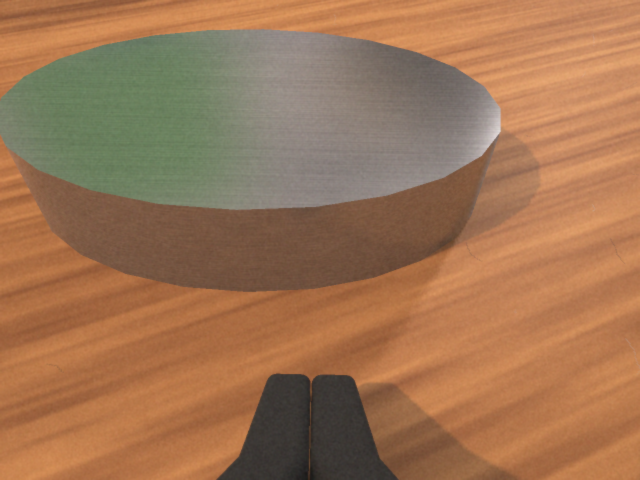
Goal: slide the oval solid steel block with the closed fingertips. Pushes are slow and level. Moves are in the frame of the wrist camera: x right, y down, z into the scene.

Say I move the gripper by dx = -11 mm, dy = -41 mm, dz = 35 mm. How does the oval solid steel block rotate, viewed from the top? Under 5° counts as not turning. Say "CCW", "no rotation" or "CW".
no rotation

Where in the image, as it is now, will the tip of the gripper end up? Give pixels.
[271, 220]

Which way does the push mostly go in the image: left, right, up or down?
up

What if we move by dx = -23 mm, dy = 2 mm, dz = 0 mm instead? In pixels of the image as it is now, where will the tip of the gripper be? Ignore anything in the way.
[198, 423]

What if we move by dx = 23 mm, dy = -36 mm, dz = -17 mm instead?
[442, 238]
